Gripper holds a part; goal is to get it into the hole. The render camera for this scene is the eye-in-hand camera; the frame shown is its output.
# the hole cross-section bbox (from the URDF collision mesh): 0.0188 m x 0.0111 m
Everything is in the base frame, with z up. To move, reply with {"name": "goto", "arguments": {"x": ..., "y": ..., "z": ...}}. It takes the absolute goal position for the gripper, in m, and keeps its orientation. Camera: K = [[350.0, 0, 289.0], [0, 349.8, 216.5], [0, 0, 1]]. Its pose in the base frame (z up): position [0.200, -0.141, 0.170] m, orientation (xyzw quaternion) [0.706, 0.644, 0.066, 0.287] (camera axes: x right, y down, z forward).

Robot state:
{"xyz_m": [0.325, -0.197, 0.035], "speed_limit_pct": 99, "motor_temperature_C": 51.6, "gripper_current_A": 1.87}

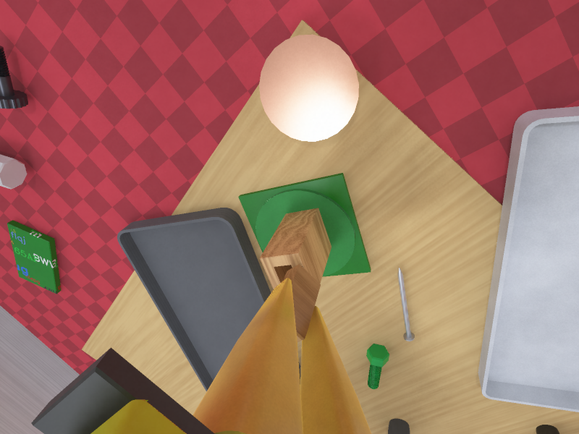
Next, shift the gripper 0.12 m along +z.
{"name": "goto", "arguments": {"x": 0.325, "y": -0.197, "z": 0.155}}
